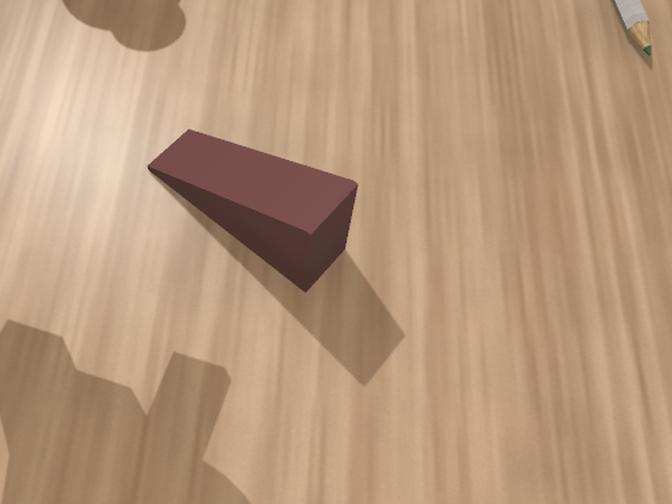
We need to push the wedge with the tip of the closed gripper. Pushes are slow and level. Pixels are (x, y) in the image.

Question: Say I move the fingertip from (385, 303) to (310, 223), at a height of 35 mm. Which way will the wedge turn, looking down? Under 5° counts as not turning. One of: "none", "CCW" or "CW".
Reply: none
